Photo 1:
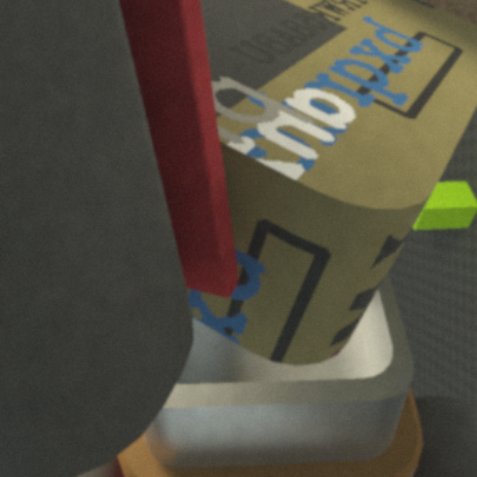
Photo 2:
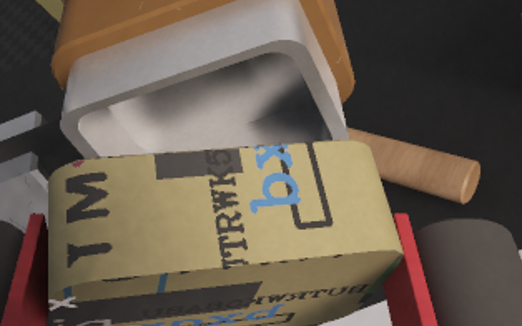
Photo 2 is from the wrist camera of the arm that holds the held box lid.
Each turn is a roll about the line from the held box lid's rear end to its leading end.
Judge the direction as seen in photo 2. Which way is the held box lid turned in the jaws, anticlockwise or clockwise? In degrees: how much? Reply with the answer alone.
clockwise, 8 deg

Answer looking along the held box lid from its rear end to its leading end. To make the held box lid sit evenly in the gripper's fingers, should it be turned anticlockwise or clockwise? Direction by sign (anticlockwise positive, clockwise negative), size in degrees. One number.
8

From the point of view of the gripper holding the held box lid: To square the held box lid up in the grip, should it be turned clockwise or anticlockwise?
anticlockwise
